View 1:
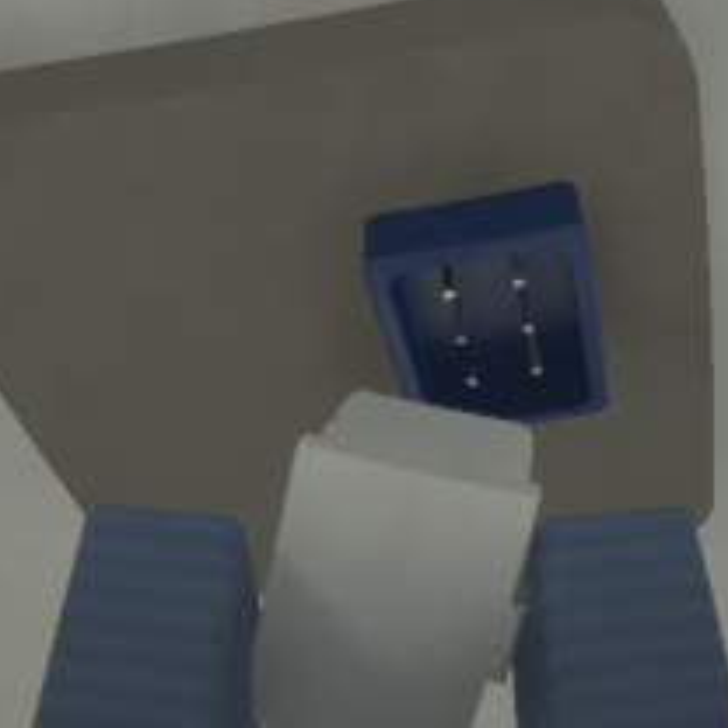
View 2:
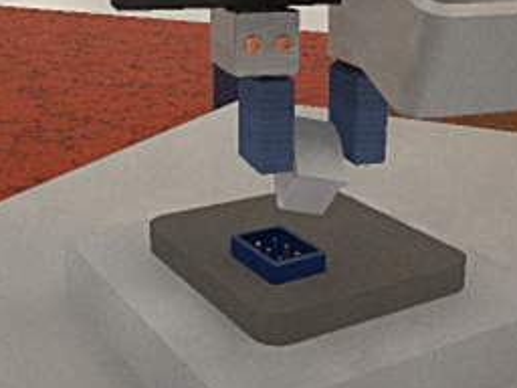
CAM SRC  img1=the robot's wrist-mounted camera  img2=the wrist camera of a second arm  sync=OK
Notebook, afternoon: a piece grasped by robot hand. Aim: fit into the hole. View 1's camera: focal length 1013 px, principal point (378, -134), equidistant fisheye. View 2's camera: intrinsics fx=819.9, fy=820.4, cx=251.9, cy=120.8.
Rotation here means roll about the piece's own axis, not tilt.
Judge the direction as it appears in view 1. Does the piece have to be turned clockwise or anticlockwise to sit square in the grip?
anticlockwise
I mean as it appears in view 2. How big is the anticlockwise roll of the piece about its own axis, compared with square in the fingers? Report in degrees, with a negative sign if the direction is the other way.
-11
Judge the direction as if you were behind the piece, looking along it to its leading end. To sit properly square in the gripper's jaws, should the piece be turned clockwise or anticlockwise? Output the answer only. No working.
anticlockwise
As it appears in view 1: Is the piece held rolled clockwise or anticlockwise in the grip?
clockwise
